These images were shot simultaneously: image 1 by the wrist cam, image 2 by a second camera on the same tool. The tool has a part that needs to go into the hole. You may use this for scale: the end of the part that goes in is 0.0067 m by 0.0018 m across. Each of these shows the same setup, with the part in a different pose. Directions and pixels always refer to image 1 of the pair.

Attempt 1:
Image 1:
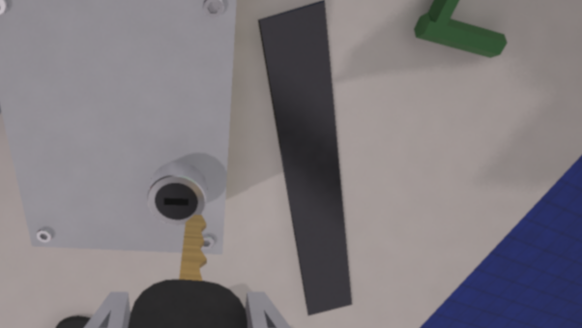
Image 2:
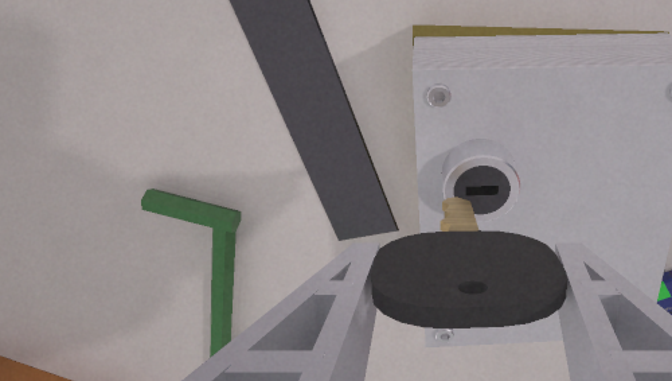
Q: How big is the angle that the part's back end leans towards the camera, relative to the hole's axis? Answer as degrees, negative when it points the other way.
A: -16

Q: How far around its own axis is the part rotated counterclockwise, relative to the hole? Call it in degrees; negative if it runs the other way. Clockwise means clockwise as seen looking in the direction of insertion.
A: -1

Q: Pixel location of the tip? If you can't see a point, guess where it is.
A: x=198, y=216

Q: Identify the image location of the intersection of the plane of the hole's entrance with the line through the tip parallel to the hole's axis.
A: x=199, y=205

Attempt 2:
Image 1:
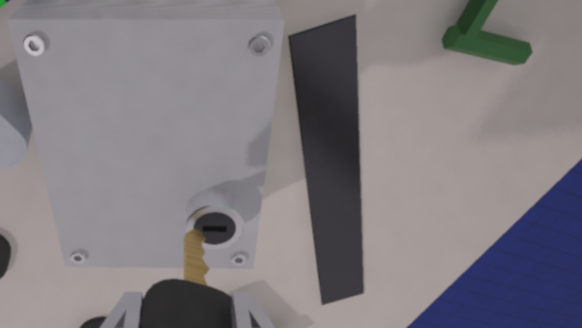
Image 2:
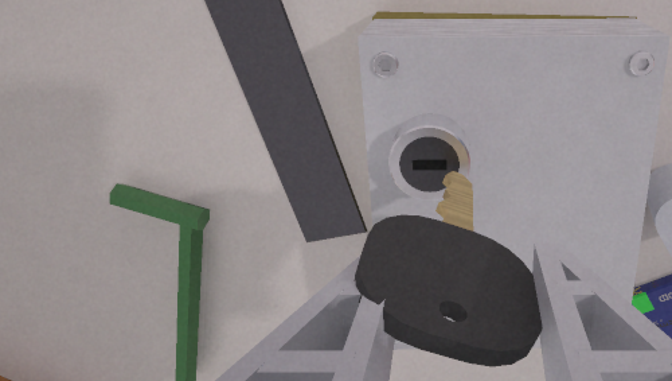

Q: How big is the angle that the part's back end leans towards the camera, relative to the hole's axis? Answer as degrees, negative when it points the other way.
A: 2

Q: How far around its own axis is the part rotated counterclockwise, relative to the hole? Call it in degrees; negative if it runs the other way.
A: -21

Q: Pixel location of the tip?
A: x=195, y=231

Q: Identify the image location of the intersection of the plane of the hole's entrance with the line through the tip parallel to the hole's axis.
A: x=195, y=225

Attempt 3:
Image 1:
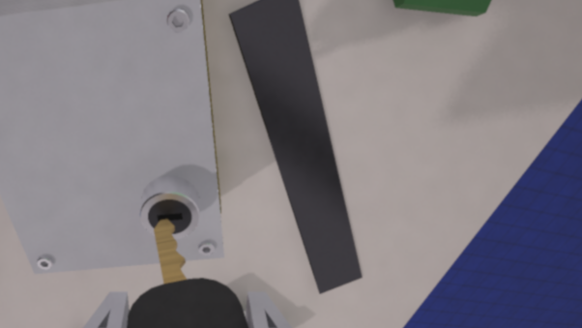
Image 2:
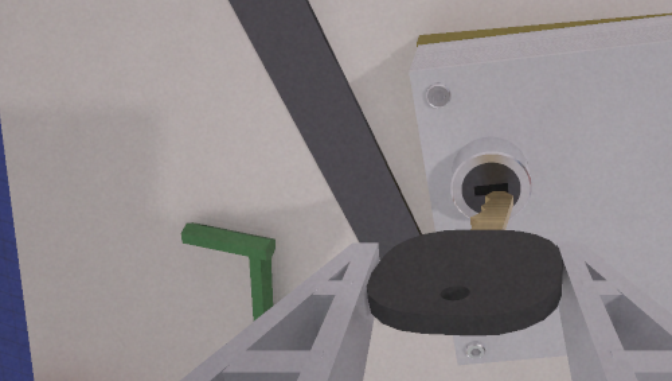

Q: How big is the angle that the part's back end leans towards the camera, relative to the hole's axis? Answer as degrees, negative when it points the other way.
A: -8

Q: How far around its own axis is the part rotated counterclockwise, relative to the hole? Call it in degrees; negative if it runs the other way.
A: -2

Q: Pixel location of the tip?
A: x=164, y=221

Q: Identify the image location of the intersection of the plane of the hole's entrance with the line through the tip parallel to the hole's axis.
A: x=164, y=216

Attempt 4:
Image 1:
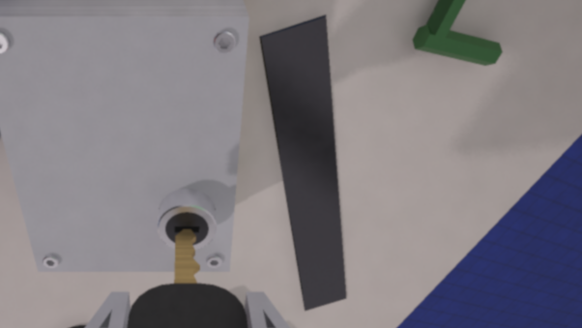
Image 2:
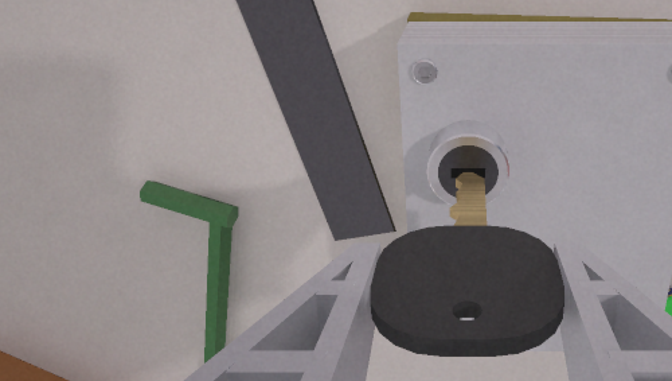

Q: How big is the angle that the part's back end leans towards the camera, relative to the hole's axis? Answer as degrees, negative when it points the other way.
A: 0

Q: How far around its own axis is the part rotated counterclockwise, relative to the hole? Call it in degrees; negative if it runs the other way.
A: 0

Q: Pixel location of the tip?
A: x=187, y=231

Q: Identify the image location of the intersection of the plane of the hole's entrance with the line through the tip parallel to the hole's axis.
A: x=187, y=229

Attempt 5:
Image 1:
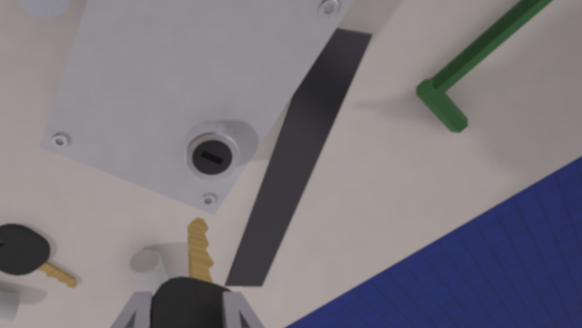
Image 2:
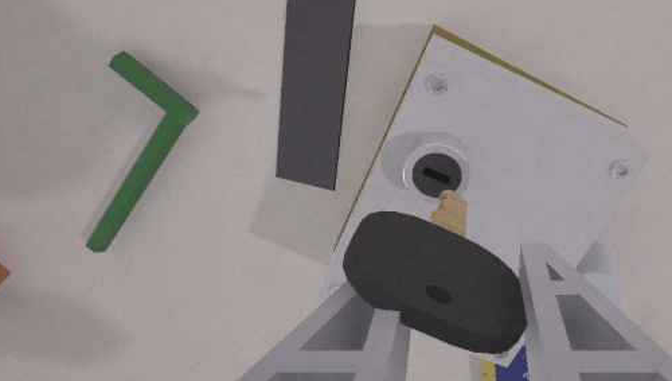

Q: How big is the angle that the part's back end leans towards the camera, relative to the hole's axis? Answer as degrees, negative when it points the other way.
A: -9

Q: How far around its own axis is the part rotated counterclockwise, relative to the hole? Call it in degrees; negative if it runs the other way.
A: 1

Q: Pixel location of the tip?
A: x=199, y=220

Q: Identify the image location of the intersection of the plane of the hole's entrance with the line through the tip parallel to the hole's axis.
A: x=197, y=175
